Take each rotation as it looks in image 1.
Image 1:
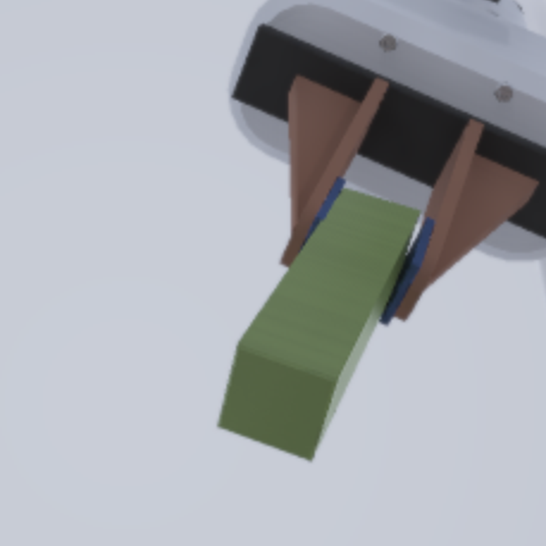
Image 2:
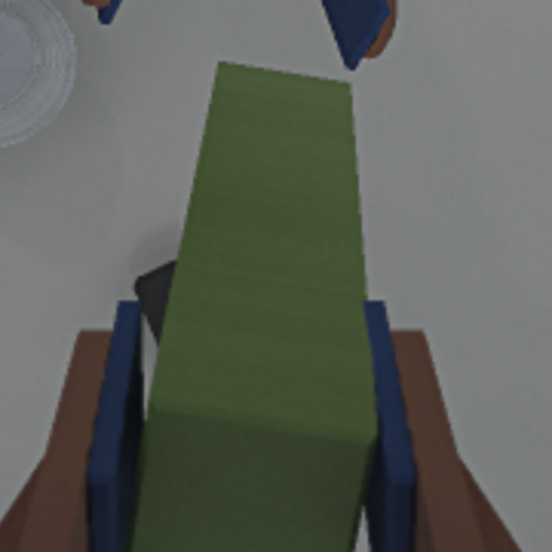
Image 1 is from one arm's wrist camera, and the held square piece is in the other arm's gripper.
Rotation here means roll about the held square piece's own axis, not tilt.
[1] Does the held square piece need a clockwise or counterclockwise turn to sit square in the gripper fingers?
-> clockwise
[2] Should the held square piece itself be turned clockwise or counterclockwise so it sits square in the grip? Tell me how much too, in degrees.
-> clockwise, 9 deg
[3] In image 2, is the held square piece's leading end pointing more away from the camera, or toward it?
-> away
